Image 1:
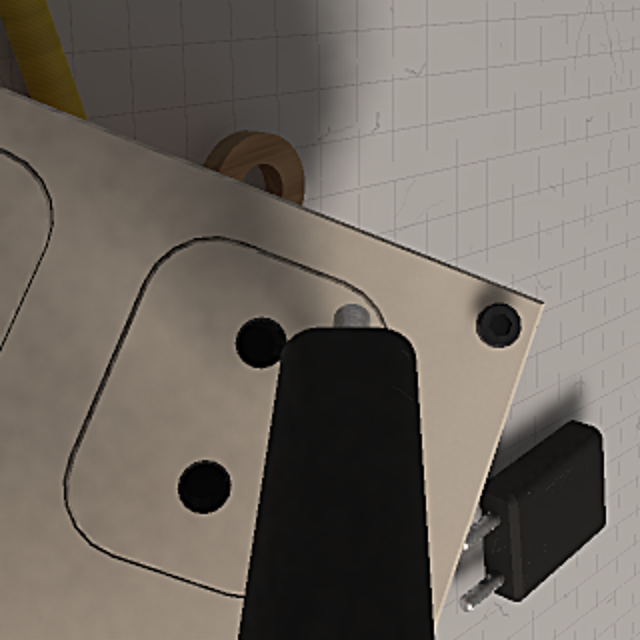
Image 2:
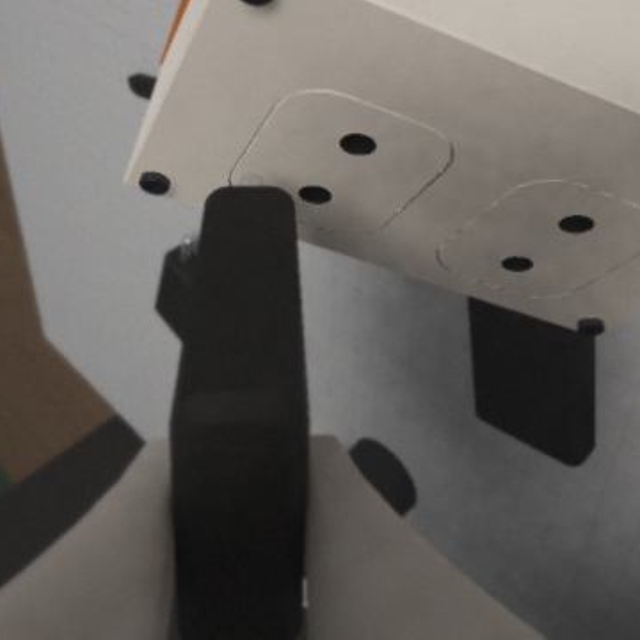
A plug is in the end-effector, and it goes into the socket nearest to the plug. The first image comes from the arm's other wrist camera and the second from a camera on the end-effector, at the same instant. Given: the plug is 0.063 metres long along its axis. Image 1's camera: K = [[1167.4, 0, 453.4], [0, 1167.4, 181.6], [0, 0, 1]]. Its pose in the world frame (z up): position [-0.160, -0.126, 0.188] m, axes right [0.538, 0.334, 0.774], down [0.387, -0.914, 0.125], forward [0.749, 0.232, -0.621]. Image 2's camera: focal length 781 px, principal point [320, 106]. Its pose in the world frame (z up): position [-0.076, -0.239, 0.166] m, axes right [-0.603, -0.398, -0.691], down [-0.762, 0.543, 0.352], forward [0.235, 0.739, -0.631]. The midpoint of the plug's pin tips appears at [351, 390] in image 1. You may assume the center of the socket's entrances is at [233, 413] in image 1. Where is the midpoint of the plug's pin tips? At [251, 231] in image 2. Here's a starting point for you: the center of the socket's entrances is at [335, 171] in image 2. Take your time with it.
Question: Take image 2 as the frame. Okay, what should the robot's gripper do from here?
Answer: Tilt the plug's back end 6° left and 31° to the far side, pivoting on its leading end. Twist it 23° clockwise, as seen from its back end. Move the plug 13 mm right and 4 mm to the near side. Then guide it straight in.
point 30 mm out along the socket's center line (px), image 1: [246, 422]
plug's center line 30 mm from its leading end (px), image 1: [345, 555]
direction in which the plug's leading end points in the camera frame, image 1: [-0.06, -0.36, 0.93]
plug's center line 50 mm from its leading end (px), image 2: [243, 447]
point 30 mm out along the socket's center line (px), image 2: [315, 325]
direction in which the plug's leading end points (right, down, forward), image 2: [-0.06, -0.36, 0.93]
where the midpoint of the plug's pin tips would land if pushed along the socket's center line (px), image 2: [264, 170]
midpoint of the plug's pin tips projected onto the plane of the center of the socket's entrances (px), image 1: [337, 389]
